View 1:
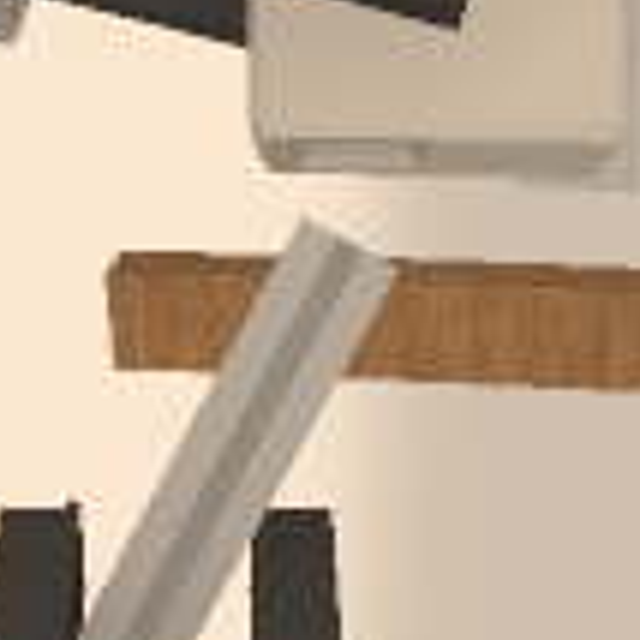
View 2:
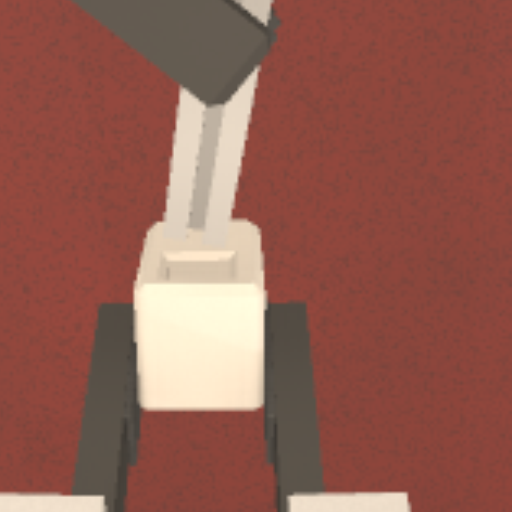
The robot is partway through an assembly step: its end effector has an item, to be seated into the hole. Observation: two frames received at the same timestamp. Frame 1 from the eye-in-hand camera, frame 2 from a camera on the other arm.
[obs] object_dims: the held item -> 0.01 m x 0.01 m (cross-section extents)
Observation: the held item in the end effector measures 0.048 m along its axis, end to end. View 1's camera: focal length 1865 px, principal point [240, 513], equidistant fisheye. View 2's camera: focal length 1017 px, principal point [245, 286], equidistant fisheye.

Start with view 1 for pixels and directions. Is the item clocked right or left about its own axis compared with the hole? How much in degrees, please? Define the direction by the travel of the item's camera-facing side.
4° right
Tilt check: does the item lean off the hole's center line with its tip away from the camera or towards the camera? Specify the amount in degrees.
9° towards
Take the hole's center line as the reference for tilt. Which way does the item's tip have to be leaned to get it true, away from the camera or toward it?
Away
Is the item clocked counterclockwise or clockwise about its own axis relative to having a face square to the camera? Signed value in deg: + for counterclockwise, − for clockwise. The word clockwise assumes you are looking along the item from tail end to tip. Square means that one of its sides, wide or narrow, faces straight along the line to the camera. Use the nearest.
-2
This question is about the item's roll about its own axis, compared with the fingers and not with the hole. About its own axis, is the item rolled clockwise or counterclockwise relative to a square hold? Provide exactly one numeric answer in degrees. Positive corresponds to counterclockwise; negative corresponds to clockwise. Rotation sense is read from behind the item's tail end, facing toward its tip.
3
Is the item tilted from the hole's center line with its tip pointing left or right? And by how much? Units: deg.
28° right
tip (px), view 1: [349, 241]
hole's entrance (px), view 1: [359, 156]
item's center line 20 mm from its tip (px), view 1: [248, 427]
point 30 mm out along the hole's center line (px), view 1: [356, 475]
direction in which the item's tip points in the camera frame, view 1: [0.47, -0.87, -0.16]
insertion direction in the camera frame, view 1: [0.01, -1.00, 0.01]
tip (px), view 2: [197, 219]
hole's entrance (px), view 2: [197, 264]
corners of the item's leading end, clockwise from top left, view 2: [171, 193], [231, 203], [225, 247], [162, 237]
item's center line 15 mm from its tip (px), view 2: [208, 151]
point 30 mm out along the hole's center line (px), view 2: [194, 84]
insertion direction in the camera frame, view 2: [0.00, 0.93, 0.37]
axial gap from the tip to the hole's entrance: 8 mm
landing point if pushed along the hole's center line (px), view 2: [198, 266]
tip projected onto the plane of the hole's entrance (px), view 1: [349, 156]
